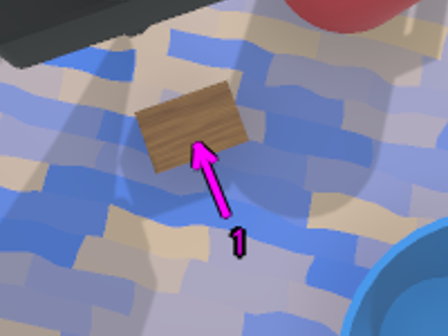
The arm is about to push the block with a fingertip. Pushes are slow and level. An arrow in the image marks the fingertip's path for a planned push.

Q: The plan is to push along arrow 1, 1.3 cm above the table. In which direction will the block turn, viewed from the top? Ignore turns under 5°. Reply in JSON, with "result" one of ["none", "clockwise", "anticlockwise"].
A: {"result": "none"}
